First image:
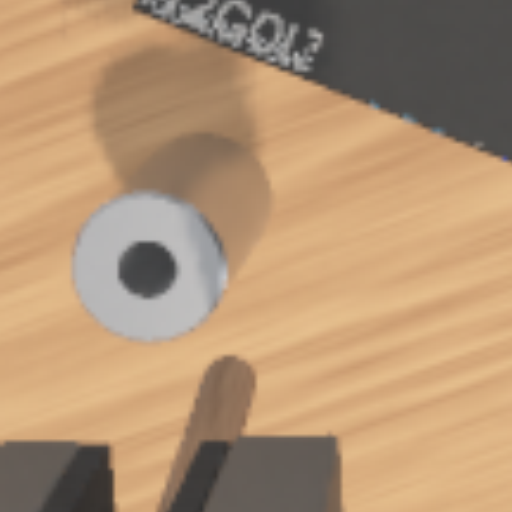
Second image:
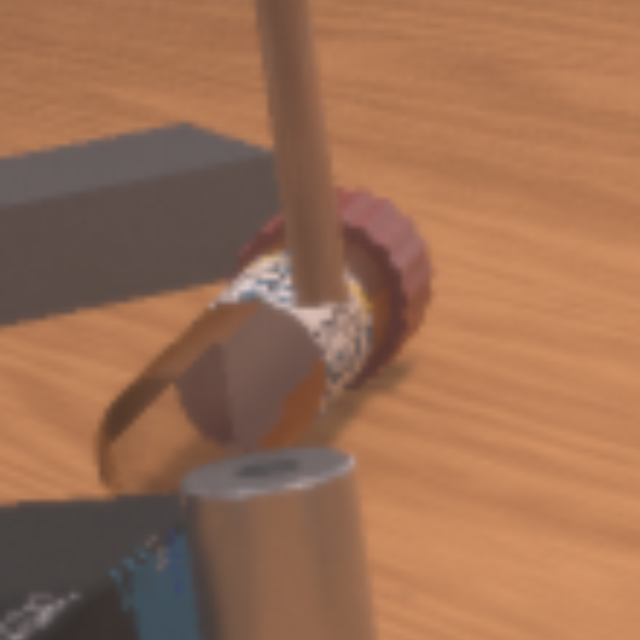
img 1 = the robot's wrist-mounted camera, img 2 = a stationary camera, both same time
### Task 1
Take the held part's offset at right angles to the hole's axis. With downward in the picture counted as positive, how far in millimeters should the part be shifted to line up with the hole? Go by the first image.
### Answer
-6 mm

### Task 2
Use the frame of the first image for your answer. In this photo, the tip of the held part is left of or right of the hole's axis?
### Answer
Right

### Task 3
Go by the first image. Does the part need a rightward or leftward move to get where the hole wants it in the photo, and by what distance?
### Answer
Leftward, 9 mm
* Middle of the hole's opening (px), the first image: [147, 269]
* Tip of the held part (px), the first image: [229, 381]
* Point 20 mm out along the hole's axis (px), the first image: [85, 345]
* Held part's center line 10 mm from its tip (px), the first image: [215, 426]
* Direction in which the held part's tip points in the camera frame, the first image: [-0.11, -0.14, 0.98]
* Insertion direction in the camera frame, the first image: [-0.02, -0.14, 0.99]
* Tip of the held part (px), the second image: [322, 304]
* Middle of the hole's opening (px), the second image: [266, 468]
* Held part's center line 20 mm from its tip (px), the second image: [288, 50]
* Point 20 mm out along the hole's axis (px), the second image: [232, 213]
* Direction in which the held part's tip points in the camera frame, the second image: [0.13, 0.99, 0.03]
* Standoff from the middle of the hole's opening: 10 mm
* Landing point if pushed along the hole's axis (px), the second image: [339, 432]
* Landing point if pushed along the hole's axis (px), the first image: [252, 339]
